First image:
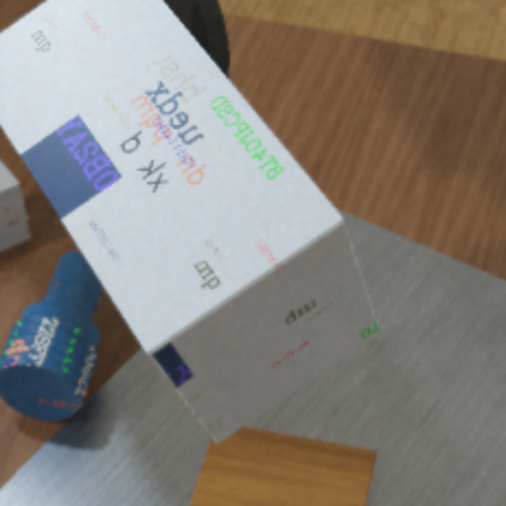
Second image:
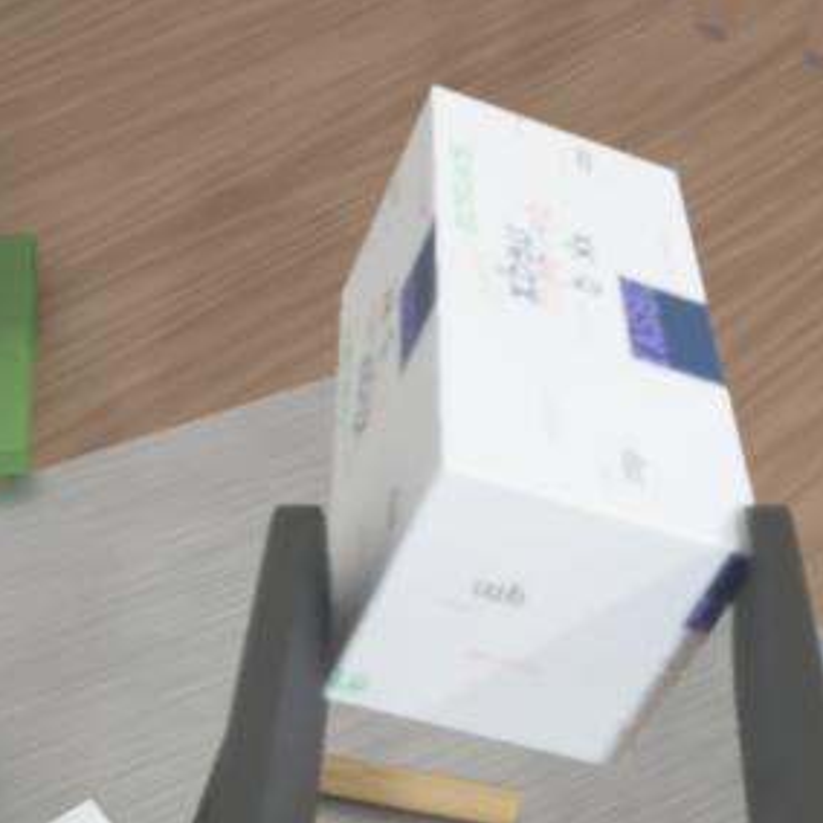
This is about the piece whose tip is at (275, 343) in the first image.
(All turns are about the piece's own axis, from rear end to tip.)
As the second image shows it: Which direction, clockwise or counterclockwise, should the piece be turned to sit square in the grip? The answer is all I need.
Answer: Counterclockwise

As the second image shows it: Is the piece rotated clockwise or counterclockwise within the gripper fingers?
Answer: Clockwise

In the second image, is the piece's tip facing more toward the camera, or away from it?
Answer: Away
